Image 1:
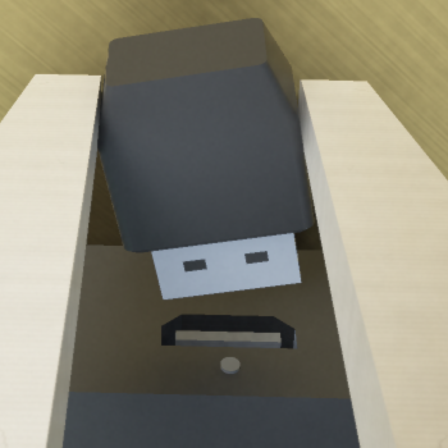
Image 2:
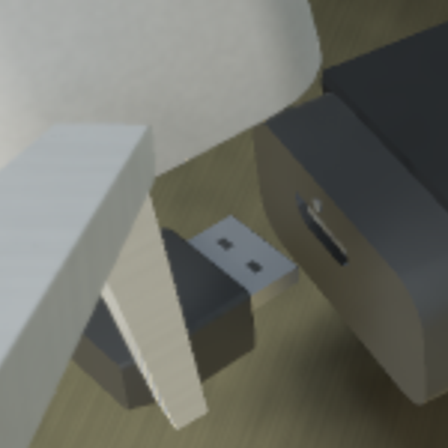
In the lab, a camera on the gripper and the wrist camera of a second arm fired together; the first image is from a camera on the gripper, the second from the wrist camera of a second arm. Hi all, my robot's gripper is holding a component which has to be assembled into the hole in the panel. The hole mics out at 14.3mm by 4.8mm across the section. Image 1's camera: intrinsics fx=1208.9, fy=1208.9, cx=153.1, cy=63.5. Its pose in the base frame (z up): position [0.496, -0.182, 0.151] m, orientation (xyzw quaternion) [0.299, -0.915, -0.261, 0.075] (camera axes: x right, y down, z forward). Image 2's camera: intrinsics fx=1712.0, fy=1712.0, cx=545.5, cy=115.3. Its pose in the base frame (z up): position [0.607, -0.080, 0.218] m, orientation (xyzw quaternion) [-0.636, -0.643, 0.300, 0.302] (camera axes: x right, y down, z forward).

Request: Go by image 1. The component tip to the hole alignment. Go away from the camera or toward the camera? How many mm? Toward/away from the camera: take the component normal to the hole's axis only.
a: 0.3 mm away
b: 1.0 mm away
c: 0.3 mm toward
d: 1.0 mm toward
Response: b
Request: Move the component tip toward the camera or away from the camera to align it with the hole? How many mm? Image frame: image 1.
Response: away, 1.0 mm
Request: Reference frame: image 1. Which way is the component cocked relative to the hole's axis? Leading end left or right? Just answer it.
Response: right
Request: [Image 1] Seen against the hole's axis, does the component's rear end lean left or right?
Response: left
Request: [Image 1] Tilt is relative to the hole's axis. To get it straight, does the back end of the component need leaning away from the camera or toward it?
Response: Away from the camera
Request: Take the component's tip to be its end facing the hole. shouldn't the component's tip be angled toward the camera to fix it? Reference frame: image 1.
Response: yes
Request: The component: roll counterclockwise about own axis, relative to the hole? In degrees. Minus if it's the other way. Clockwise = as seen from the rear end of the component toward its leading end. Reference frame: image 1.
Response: 0.1
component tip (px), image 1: (231, 277)
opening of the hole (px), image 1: (228, 330)
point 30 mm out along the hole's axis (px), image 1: (243, 94)
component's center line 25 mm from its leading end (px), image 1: (190, 76)
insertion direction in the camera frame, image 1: [-0.01, 0.85, 0.52]
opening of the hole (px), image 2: (321, 232)
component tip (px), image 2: (266, 251)
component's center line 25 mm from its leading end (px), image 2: (109, 348)
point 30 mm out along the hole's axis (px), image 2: (116, 323)
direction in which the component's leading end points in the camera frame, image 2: [0.69, -0.44, 0.57]
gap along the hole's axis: 8.4 mm
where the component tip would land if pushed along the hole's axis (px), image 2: (321, 227)
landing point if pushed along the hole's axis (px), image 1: (227, 337)
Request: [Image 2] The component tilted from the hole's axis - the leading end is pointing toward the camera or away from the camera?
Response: away
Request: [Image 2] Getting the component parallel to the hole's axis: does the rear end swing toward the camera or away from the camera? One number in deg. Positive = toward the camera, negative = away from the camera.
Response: -8.8
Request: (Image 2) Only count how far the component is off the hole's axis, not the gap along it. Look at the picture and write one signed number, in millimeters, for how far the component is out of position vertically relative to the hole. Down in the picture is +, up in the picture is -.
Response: -0.6 mm
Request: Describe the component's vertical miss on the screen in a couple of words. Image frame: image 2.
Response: Too far up
